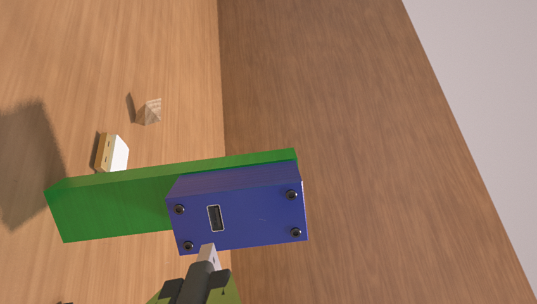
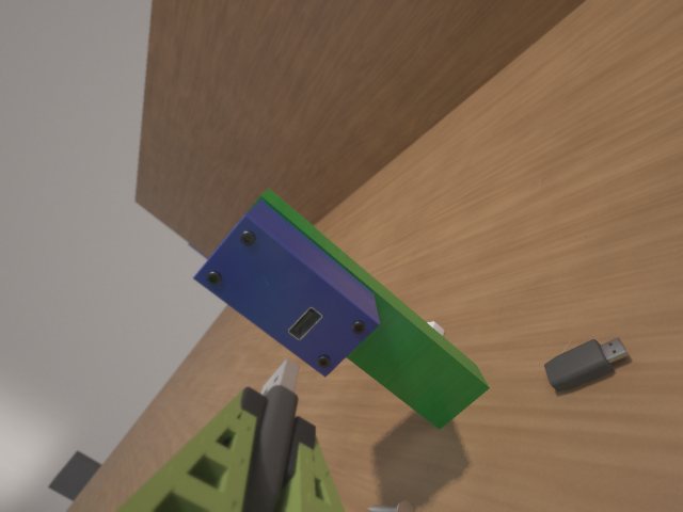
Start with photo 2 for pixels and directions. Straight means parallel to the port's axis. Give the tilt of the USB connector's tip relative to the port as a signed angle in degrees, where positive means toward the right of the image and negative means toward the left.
+2°
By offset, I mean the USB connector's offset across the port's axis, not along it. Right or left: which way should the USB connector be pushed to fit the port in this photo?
It should be pushed to the right.
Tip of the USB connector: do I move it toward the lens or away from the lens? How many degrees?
Away from the lens, 2°
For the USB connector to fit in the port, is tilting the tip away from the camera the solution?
Yes
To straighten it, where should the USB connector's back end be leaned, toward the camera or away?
It should be leaned toward the camera.
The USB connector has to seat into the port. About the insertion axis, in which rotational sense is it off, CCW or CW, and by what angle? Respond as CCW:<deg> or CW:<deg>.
CCW:5
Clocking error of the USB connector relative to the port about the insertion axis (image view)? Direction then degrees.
CCW 5 deg
